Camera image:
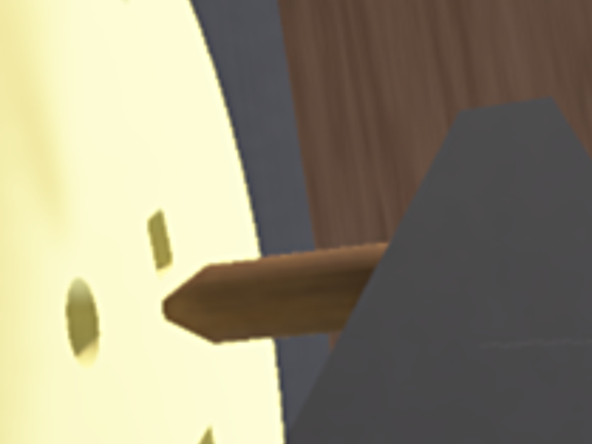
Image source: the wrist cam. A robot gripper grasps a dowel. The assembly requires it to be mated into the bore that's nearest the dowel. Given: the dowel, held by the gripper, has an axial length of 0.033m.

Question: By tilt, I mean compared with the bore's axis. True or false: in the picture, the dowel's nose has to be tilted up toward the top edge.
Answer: False
